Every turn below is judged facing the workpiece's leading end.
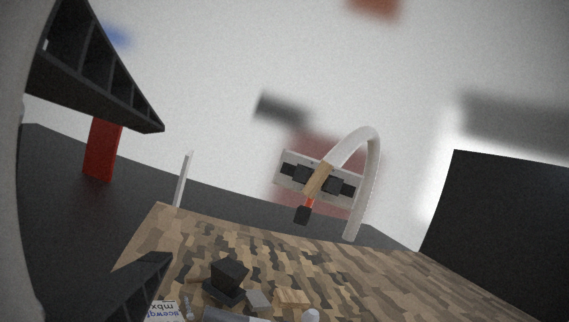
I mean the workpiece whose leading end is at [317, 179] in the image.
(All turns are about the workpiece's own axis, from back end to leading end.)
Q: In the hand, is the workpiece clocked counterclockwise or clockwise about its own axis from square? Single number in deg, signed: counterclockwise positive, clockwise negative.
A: -14
